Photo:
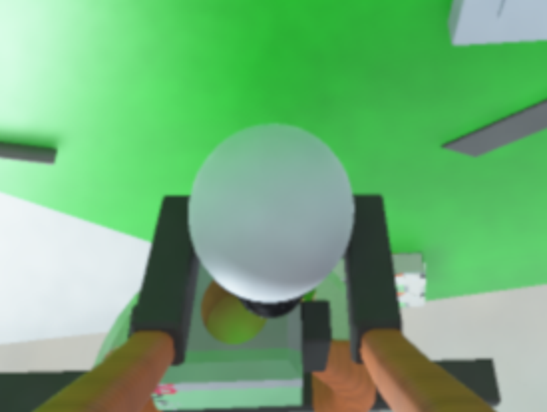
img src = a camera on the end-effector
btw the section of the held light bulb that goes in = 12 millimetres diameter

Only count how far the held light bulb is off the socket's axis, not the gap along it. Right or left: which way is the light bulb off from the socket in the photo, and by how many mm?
Right, 6 mm

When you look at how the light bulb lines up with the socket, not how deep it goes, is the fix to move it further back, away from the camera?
Yes

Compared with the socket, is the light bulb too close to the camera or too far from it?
Too close

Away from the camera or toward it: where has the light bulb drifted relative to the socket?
Toward it
